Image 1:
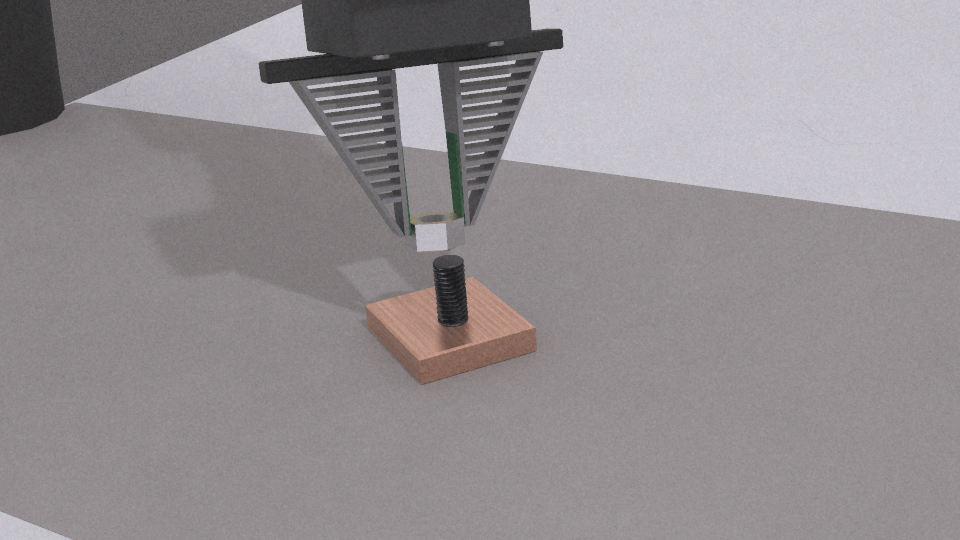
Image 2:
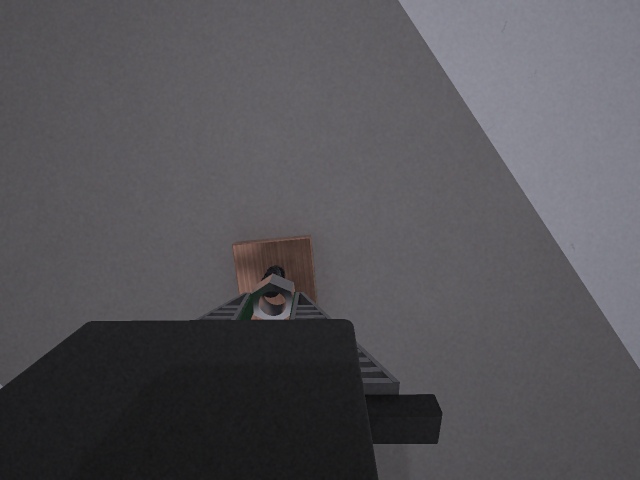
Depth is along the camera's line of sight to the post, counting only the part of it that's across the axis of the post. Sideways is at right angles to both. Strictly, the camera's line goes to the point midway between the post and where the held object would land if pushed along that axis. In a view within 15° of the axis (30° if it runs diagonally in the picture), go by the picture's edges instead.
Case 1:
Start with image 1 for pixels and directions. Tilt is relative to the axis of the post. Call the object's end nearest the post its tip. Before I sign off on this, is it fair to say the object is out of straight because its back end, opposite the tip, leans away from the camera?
Yes

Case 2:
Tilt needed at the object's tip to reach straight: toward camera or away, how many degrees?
Away, 10°

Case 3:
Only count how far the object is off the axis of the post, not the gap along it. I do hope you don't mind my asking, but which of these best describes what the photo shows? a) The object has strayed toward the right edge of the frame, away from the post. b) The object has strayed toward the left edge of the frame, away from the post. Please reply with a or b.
b

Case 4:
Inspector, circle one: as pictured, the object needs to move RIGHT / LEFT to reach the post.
Right

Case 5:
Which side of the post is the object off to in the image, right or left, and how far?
Left, 3.4 mm
